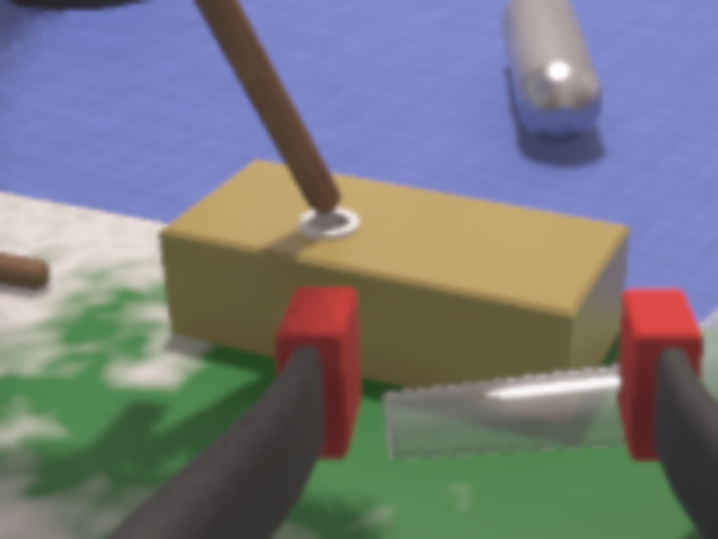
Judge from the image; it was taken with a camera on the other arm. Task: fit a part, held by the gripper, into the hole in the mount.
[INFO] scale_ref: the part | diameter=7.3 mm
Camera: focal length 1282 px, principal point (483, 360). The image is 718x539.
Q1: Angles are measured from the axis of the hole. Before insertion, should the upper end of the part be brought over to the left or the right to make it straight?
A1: right
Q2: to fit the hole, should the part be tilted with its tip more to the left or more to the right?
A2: left
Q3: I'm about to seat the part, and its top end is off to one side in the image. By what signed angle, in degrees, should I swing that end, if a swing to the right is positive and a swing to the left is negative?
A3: 22°
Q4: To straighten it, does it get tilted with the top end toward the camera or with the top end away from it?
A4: Top away
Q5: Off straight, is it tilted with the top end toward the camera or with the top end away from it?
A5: Top toward
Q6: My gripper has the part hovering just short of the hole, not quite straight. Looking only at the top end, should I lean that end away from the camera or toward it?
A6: Away from the camera.
